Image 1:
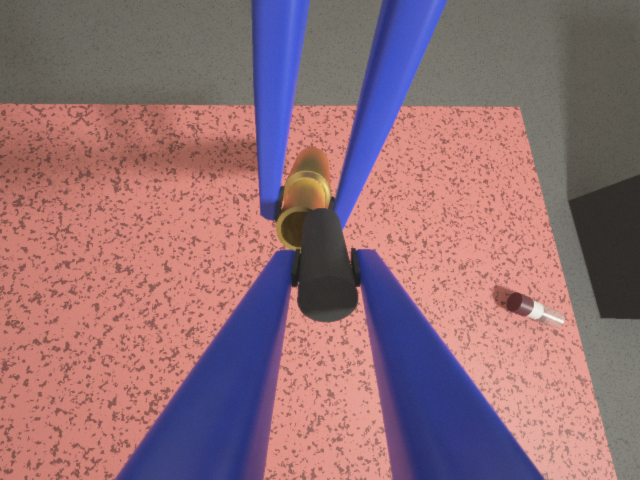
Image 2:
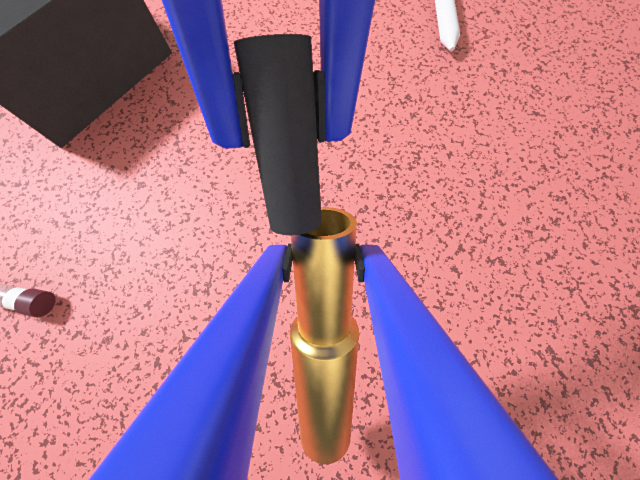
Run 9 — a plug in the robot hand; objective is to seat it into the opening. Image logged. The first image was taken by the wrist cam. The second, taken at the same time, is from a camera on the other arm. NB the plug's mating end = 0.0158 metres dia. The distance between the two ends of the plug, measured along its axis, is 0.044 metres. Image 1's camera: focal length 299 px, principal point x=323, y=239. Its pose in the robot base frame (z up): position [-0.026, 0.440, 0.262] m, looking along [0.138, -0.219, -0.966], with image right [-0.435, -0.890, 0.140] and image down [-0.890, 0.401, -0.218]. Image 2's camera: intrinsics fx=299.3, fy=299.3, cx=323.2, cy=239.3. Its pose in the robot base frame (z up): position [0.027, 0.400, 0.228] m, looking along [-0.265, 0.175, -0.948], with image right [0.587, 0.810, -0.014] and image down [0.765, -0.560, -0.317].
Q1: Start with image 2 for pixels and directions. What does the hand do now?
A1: Swing the plug's rear end 3 degrees to the right and 5 degrees toward the viewer, pivoting on its tip. Move the plug 8.0 mm to the right and 4.6 mm away from the viewer. Then slide it straight in.
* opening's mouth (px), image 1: x=300, y=230
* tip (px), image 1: x=321, y=224
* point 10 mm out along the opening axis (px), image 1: x=298, y=240
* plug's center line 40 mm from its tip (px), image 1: x=327, y=291
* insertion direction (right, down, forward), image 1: [0.00, -0.43, 0.90]
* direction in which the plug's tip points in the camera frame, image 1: [-0.04, -0.51, 0.86]
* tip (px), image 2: x=296, y=223
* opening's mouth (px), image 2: x=323, y=221
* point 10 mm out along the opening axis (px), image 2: x=323, y=191
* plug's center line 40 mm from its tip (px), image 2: x=275, y=61
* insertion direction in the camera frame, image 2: [0.01, 0.84, 0.54]
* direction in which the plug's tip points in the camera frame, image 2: [0.07, 0.88, 0.47]
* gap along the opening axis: 2.4 mm
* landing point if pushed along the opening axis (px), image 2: x=296, y=230
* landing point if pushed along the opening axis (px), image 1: x=321, y=222
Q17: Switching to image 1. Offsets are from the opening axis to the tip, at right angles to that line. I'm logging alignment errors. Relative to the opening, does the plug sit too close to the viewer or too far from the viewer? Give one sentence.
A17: It sits too close to the viewer.
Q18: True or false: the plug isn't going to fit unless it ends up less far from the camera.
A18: False
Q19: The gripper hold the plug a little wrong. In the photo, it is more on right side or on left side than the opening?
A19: Right side
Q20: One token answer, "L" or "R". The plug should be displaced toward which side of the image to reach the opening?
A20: L
